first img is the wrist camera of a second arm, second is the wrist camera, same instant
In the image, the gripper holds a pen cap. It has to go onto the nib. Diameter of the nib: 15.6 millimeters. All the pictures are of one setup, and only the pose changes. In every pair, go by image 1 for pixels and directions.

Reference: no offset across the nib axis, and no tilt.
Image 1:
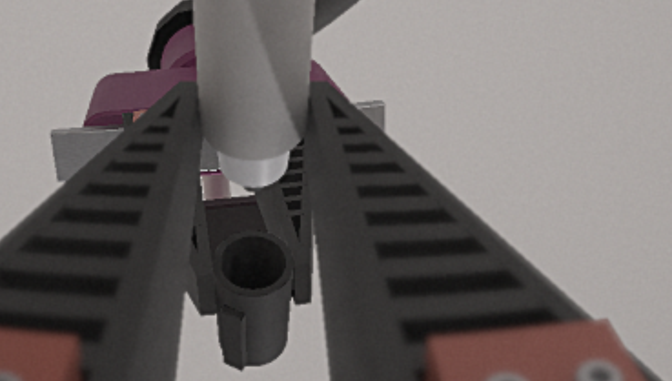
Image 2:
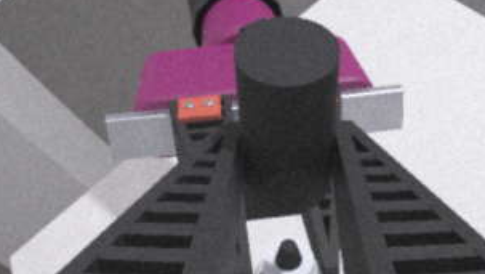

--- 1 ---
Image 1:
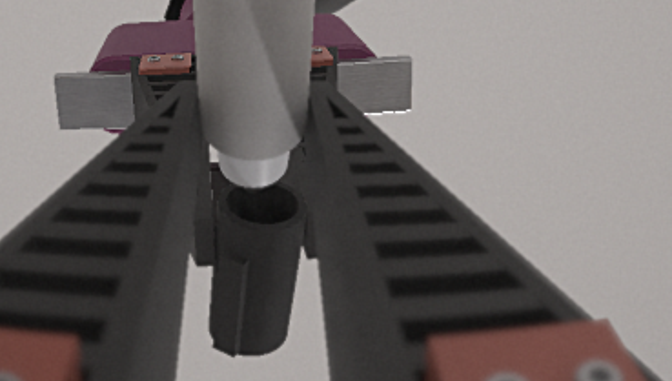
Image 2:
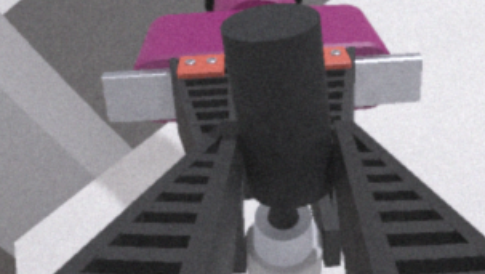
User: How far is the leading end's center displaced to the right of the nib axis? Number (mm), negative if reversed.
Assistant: 2.1
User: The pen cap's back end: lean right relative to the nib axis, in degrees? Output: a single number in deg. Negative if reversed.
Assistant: -5
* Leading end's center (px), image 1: [262, 202]
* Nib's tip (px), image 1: [253, 184]

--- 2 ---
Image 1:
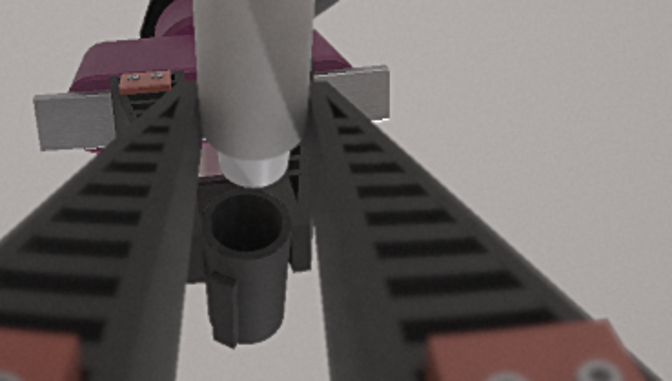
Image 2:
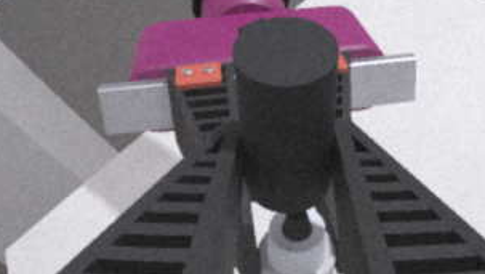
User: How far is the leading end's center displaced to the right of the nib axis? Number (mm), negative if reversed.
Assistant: -1.6
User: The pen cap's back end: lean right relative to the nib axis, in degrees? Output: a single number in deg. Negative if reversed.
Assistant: 0
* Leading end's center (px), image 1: [246, 222]
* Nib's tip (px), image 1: [253, 184]
